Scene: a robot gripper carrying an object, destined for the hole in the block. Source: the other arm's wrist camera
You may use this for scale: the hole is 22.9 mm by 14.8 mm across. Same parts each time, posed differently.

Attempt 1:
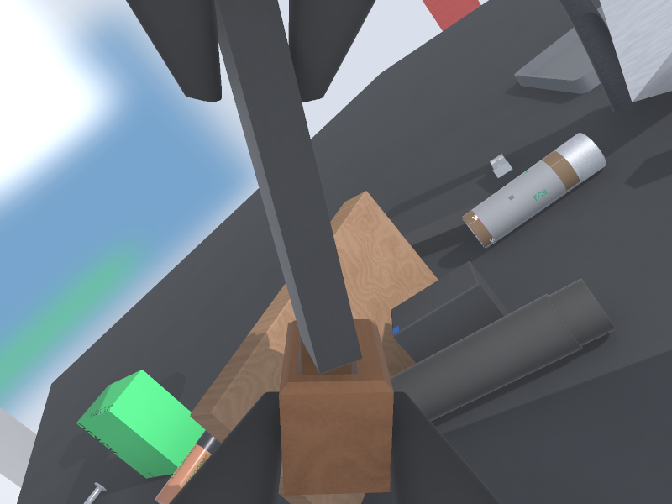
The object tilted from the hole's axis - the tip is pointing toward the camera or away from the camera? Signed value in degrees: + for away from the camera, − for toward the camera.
0
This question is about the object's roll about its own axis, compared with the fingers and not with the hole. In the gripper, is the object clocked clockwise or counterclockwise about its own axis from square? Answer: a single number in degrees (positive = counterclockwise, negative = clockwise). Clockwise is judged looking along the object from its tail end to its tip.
7
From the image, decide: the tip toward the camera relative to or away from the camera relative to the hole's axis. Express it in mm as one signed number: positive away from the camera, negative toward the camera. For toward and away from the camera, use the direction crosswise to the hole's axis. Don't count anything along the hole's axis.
-10.4
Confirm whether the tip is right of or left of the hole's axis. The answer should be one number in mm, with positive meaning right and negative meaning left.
0.9
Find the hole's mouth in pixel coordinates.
[326, 350]
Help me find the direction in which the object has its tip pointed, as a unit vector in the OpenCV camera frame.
[0.22, 0.92, 0.32]

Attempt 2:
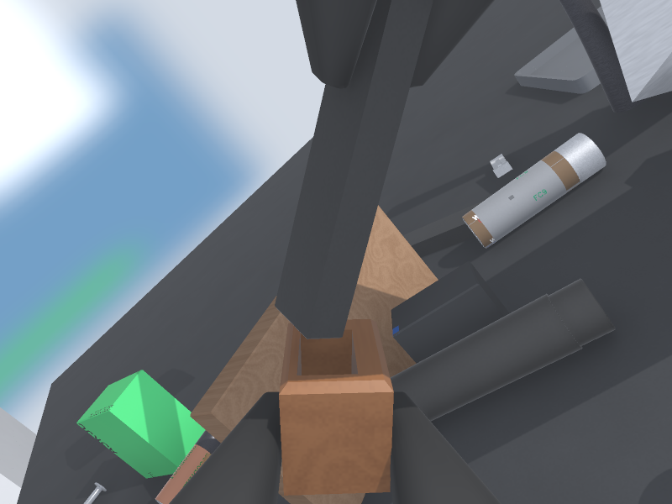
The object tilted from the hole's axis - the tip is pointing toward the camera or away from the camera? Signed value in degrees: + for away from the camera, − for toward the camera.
-4
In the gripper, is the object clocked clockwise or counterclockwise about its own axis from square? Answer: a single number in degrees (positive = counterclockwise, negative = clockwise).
0
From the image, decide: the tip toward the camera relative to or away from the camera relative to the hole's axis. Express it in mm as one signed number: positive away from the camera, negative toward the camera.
-2.0
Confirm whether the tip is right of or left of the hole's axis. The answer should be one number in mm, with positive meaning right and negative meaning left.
-5.0
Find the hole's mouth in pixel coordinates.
[326, 350]
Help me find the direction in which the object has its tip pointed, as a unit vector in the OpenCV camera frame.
[-0.24, 0.94, 0.23]

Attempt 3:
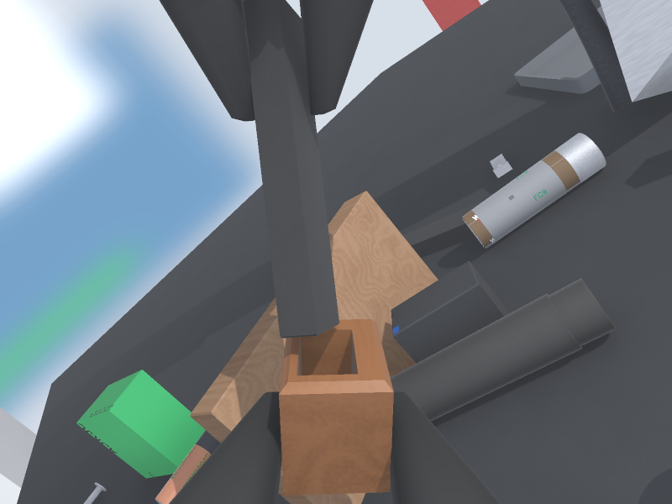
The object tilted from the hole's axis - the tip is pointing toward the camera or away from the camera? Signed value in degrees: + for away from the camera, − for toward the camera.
-20
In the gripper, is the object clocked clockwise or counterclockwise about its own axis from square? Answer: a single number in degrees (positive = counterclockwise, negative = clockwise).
-23
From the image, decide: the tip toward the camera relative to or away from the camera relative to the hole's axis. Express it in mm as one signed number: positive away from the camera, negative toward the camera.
4.1
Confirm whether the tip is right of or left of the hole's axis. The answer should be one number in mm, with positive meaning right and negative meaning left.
-4.0
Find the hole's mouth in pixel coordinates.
[326, 350]
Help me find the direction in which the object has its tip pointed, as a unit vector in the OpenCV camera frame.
[0.12, 0.99, -0.03]
